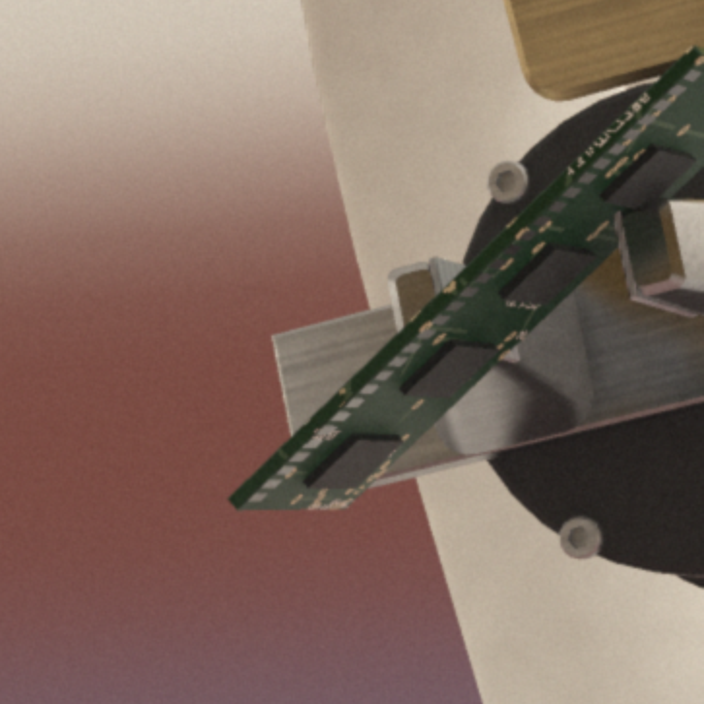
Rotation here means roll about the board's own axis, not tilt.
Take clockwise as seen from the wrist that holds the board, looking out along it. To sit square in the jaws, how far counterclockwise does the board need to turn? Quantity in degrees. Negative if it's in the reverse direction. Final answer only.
29

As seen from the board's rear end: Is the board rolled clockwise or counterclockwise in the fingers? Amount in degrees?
Clockwise, 29 deg

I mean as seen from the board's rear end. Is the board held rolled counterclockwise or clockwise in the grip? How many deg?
Clockwise, 29 deg
